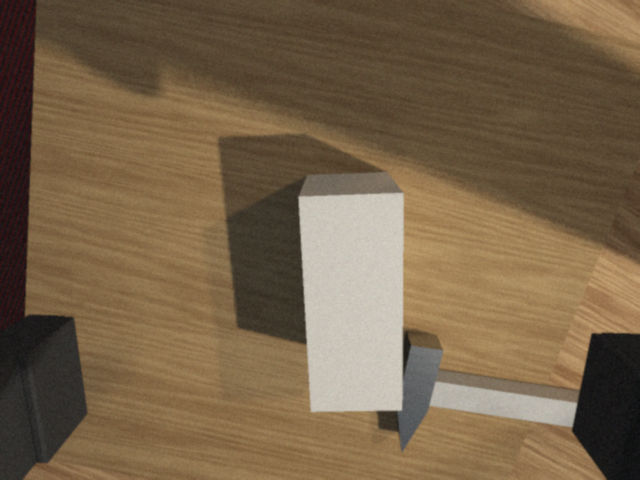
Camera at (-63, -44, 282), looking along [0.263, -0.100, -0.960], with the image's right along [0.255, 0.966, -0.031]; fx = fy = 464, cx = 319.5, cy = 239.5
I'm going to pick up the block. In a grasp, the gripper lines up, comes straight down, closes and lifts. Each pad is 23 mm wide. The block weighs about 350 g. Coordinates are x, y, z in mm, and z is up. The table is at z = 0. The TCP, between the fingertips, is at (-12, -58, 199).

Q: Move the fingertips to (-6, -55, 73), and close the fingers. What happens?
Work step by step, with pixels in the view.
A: Open fingertips: (233, 232) and (450, 237)
Their height above the table: 73 mm
Way in: clear.
Between the pads: nothing. They close 4 mm short of it.
Answer: The fingers miss it, and close on air.
